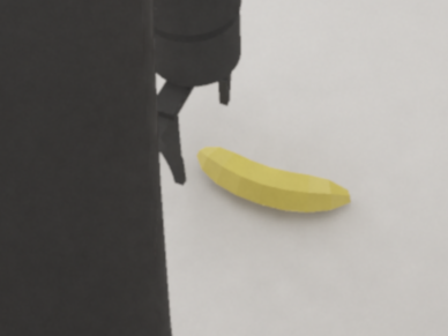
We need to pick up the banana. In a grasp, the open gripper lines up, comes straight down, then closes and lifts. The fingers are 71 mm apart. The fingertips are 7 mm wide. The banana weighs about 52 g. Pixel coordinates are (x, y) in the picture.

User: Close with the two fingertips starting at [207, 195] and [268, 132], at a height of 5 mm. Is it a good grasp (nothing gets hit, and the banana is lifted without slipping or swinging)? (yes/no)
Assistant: yes
